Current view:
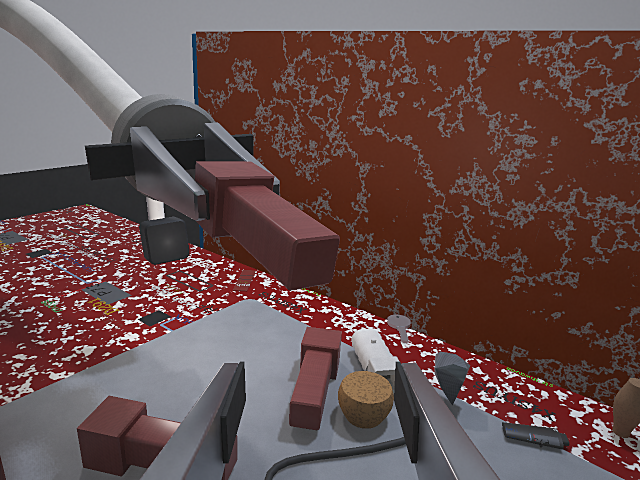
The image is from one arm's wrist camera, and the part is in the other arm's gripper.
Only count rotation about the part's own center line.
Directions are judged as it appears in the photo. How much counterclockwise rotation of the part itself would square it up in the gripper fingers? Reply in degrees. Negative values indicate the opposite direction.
6
